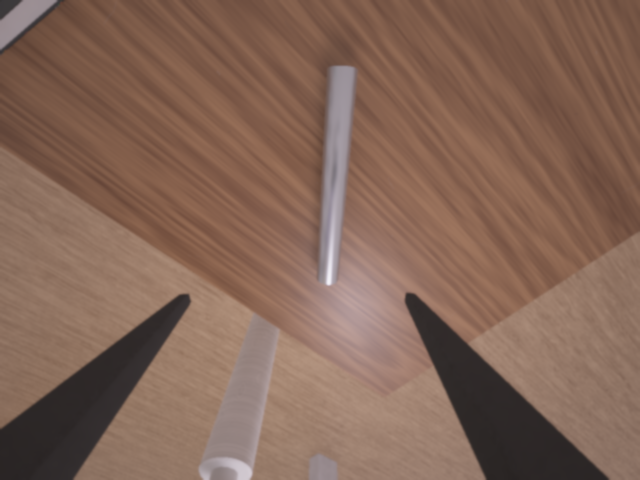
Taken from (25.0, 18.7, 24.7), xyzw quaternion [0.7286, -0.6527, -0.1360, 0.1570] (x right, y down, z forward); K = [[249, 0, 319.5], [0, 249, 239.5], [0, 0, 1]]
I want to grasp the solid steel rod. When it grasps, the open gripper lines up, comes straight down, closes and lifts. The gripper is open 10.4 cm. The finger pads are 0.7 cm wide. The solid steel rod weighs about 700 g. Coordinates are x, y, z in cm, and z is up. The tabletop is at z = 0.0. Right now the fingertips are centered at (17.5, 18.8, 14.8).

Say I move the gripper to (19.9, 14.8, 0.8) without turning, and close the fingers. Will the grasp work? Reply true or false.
true
